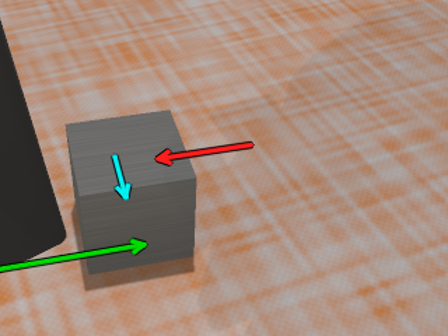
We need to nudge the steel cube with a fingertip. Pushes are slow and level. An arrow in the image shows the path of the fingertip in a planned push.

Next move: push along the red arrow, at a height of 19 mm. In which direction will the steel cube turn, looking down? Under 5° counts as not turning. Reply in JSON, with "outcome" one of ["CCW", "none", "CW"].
{"outcome": "CCW"}
